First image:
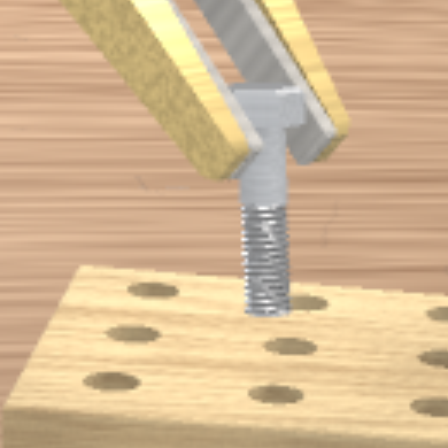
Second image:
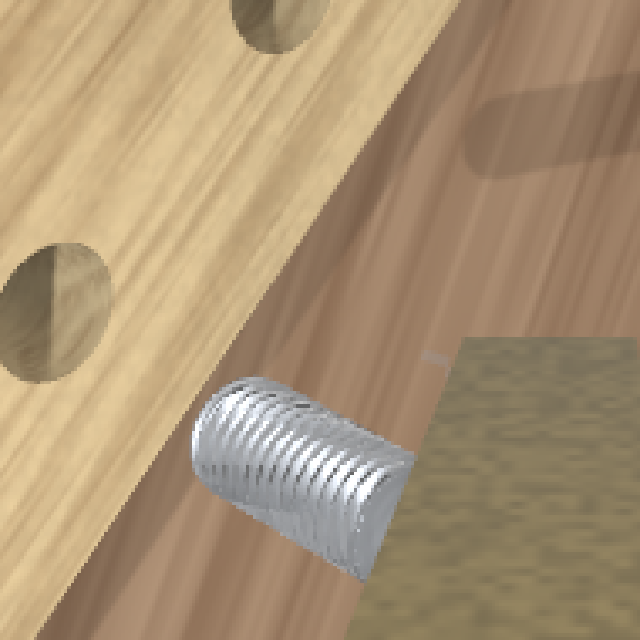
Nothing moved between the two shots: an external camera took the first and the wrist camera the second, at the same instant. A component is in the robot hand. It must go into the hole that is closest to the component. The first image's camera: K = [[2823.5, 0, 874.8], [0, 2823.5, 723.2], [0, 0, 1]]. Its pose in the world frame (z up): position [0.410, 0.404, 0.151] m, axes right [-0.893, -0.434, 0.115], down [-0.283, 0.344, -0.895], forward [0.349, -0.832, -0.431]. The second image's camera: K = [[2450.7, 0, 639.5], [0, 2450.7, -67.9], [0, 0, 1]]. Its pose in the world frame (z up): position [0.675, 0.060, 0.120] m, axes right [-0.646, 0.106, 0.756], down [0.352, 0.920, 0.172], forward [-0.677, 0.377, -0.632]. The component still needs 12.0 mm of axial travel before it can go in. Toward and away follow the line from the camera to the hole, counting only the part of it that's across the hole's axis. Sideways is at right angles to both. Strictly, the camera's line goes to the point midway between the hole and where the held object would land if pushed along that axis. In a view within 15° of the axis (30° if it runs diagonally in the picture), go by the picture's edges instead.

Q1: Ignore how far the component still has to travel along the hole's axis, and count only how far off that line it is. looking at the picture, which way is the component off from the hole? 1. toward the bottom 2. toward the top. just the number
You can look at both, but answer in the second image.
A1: 1

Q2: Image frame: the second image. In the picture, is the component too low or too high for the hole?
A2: It's too low in the picture.

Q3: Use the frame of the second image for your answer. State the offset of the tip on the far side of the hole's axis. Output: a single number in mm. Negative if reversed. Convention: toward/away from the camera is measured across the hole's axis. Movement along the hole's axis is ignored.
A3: +3

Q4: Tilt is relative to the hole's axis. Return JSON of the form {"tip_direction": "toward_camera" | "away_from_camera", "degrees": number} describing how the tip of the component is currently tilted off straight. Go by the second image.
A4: {"tip_direction": "away_from_camera", "degrees": 8.5}
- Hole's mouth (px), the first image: (276, 394)
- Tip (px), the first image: (268, 313)
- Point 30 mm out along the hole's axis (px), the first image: (281, 166)
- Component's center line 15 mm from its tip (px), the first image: (263, 192)
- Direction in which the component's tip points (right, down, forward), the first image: [-0.03, 0.95, 0.32]
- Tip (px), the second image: (241, 434)
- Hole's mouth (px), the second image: (54, 312)
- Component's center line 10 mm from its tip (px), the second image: (360, 501)
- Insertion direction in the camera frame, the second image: [-0.76, -0.17, 0.63]
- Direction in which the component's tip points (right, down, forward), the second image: [-0.65, -0.15, 0.74]
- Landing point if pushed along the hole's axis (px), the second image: (86, 362)
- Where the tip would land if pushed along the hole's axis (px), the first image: (266, 403)

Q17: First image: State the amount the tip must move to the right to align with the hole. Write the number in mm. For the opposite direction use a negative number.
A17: +1

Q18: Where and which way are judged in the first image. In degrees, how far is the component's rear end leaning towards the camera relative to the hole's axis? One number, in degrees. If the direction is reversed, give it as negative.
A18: -8.1

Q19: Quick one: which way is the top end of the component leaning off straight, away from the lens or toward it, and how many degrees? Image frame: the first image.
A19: Away from the lens, 8.1°
